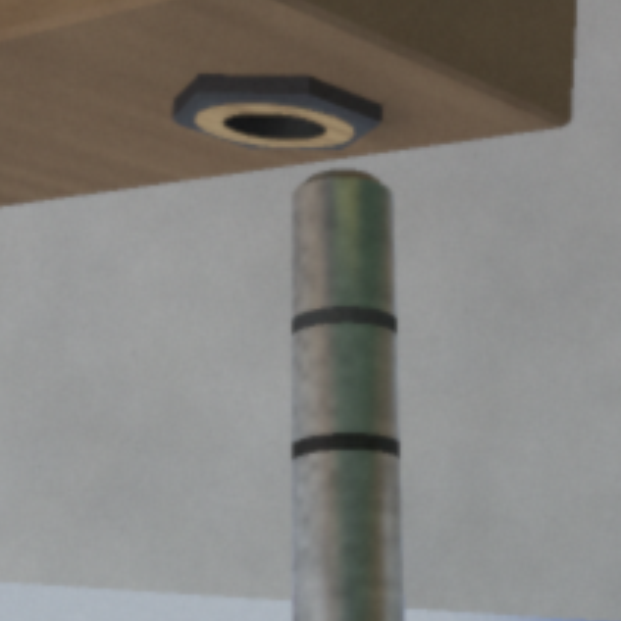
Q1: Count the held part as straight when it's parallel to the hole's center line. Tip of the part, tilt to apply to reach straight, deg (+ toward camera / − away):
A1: 9°
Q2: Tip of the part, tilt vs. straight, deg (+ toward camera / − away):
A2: -9°
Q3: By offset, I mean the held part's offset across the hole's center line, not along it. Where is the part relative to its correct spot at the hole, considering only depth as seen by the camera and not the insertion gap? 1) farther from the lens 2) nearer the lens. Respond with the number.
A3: 2
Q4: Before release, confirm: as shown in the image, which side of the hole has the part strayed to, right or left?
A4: Right
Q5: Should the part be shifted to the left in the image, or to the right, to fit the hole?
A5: It should be shifted to the left.
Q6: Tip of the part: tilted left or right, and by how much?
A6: Left by 4°
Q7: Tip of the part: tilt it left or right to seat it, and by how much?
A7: Right by 4°
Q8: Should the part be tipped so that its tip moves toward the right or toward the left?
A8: Its tip should move toward the right.
